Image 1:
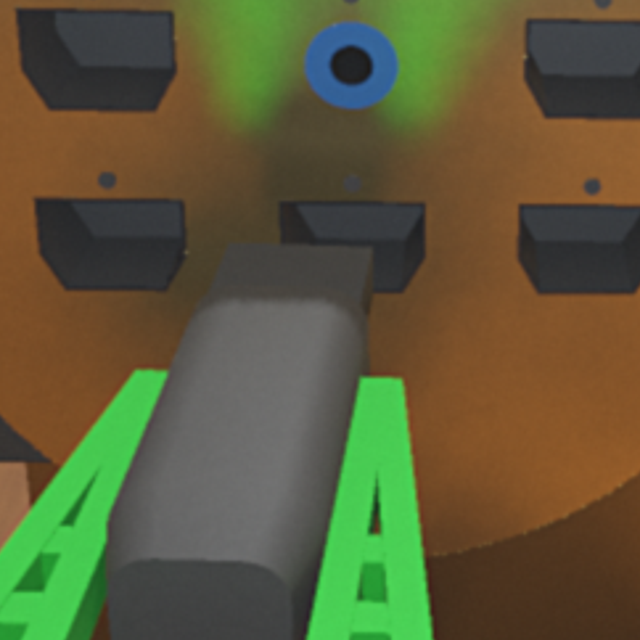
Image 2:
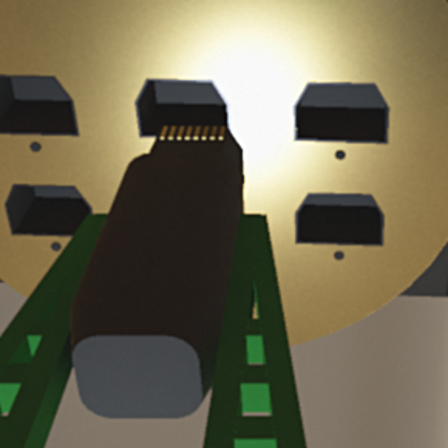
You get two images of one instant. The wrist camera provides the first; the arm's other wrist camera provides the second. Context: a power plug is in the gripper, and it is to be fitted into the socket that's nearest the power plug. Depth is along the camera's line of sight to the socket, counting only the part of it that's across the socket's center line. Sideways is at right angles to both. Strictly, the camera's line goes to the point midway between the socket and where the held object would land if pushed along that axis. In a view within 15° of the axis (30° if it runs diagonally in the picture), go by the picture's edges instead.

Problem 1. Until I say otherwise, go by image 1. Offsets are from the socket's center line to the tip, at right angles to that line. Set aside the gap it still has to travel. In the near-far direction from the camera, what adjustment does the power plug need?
Move it farther from the camera.

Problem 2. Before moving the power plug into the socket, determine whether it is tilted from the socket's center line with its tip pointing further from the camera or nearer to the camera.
Nearer

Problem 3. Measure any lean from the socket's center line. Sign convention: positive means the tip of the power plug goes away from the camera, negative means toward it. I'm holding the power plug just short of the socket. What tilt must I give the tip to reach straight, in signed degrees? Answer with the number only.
2

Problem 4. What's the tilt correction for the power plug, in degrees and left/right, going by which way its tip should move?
2° left

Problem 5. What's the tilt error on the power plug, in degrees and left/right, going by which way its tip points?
2° right

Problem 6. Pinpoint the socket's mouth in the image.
(353, 247)

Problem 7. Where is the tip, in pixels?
(302, 286)

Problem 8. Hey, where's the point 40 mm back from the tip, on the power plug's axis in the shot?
(223, 550)

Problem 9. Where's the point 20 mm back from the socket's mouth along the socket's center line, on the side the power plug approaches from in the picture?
(338, 343)

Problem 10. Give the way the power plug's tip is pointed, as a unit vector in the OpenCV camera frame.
[-0.01, -0.37, 0.93]

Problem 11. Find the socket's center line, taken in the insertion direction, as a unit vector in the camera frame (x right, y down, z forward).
[-0.05, -0.35, 0.93]

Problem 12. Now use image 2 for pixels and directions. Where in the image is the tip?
(197, 153)

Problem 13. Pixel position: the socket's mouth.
(183, 109)

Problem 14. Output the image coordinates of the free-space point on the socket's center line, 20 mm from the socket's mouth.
(157, 173)

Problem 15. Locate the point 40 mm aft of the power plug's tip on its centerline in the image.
(151, 327)

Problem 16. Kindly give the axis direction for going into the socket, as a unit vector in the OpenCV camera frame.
[0.05, -0.50, 0.87]

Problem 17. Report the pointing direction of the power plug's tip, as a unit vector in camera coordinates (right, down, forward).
[0.00, -0.48, 0.88]

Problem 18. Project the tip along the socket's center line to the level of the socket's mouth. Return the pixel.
(209, 118)

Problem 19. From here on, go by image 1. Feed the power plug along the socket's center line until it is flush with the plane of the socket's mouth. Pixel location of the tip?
(313, 234)

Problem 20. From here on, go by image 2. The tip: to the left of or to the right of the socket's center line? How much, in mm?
Right, 4.8 mm

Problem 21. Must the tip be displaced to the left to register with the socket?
Yes

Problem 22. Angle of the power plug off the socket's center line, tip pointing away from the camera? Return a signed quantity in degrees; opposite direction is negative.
2

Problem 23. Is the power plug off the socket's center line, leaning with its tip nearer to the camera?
No
